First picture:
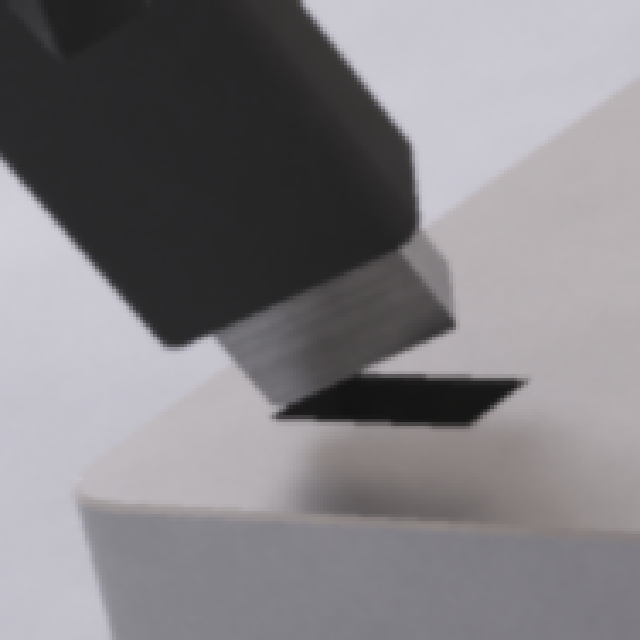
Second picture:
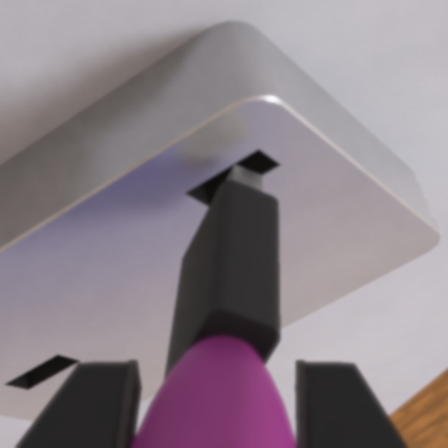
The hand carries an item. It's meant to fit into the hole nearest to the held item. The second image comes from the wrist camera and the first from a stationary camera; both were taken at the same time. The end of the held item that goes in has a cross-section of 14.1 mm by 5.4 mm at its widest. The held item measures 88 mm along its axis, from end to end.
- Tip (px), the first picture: (365, 341)
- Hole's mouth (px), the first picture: (398, 399)
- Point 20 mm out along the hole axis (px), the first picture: (333, 120)
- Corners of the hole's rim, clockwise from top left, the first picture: (273, 417), (334, 373), (525, 380), (466, 425)
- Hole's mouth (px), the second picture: (233, 179)
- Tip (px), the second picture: (232, 199)
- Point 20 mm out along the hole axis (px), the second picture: (261, 274)
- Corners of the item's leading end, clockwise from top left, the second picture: (234, 164), (261, 175), (230, 232), (204, 222)
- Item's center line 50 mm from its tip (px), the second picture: (216, 408)
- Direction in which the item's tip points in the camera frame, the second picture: [0.00, -0.47, 0.89]
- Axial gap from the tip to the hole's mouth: 5.3 mm
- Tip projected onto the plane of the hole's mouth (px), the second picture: (225, 175)
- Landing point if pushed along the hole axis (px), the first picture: (382, 413)
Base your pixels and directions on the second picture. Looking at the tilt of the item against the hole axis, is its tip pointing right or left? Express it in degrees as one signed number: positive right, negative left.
11
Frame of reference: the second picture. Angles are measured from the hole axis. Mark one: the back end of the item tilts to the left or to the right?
left
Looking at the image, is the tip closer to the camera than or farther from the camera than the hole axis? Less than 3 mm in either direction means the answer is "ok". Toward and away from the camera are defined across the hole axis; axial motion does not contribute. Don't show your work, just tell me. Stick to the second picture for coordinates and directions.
ok
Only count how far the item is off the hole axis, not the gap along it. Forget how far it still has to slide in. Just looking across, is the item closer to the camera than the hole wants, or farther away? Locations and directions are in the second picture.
closer
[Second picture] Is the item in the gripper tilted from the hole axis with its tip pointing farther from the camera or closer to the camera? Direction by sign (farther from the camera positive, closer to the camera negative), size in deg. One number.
28
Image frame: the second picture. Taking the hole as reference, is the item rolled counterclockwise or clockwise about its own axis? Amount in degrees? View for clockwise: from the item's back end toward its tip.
Counterclockwise, 29°
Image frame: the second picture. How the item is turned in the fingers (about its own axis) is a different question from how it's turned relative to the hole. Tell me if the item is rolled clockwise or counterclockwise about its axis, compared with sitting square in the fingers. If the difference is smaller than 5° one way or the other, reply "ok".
Clockwise
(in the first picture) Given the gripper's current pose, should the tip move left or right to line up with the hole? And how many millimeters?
Right, 1.3 mm
